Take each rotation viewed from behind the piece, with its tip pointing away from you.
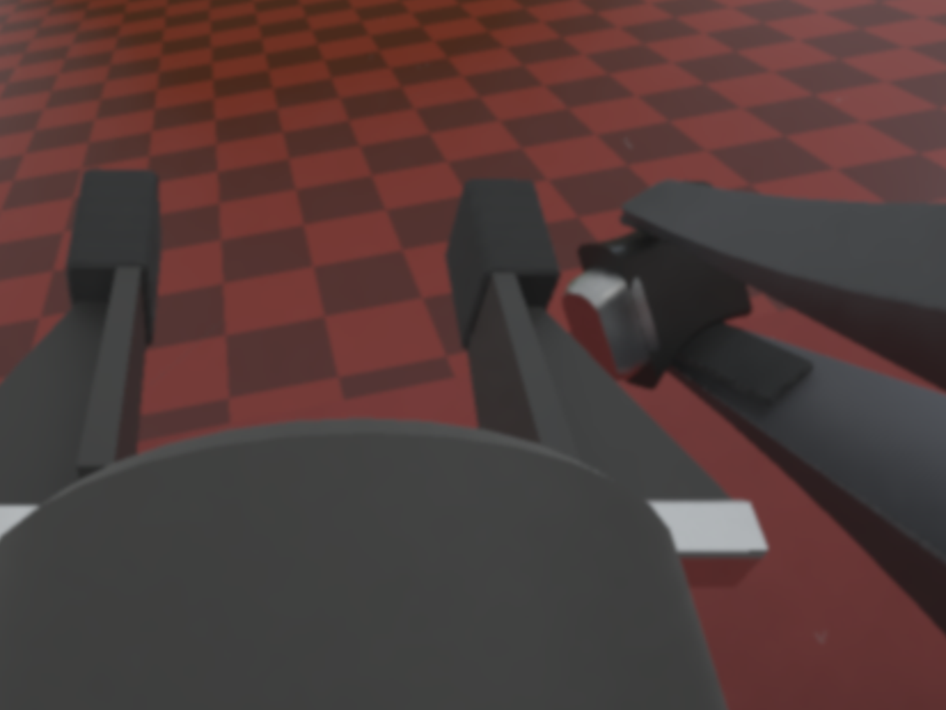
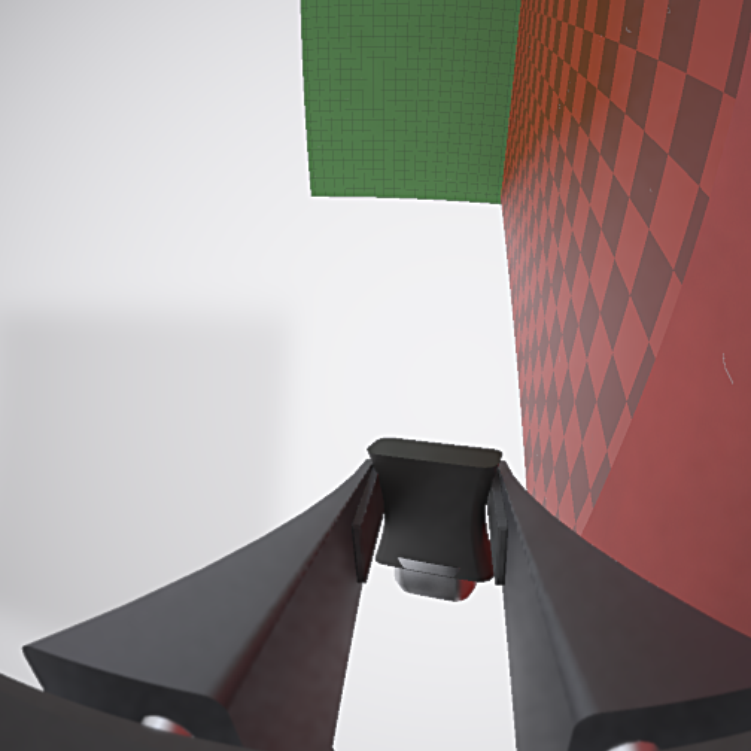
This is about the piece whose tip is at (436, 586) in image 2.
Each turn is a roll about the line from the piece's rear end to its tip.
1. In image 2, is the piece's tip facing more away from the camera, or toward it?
away

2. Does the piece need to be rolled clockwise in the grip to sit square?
no

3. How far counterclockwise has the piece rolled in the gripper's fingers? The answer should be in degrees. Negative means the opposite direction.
-16
